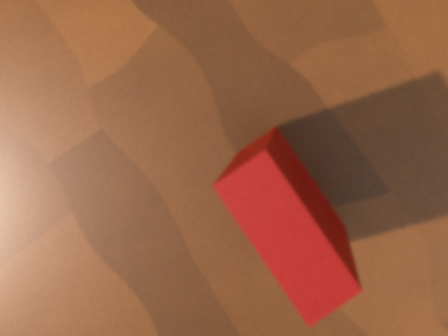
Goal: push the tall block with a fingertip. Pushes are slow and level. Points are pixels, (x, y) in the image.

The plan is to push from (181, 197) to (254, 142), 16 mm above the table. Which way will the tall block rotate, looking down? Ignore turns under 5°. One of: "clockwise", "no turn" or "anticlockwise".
clockwise
